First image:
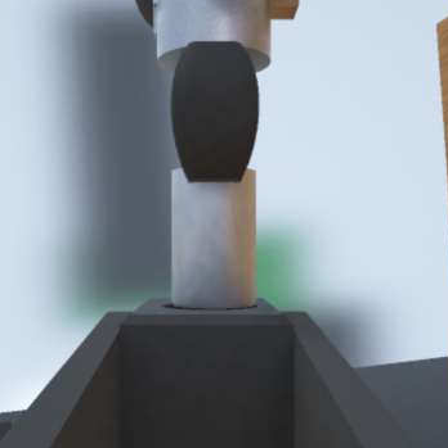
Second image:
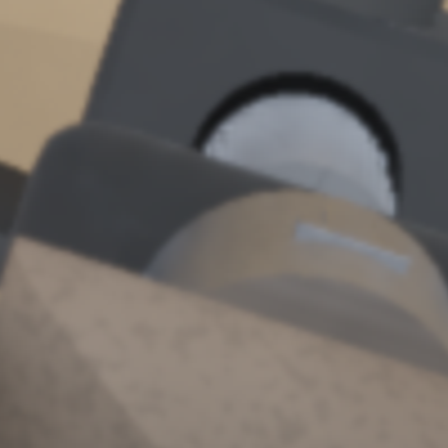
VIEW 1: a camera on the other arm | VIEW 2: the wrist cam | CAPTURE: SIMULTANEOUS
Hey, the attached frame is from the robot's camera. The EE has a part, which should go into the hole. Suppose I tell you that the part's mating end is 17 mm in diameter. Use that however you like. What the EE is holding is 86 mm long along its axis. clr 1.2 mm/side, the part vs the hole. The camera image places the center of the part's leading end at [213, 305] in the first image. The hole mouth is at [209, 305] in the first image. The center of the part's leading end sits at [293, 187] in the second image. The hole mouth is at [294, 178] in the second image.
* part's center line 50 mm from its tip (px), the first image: [213, 57]
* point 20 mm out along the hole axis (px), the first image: [209, 206]
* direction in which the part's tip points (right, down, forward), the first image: [0.00, 1.00, 0.02]
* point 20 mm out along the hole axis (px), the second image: [294, 235]
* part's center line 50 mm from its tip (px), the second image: [291, 360]
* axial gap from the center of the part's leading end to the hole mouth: 0.1 mm
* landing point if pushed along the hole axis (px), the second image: [293, 187]
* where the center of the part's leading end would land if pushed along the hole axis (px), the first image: [213, 305]
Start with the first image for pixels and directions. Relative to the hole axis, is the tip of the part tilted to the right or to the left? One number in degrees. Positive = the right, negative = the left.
0
